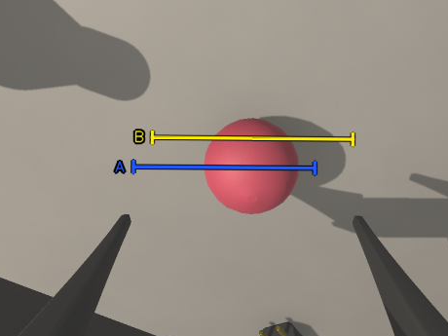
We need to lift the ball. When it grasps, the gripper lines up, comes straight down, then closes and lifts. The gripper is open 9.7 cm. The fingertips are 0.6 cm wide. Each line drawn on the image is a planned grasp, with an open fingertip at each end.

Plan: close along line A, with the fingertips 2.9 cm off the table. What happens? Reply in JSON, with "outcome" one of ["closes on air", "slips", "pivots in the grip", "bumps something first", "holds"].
{"outcome": "holds"}
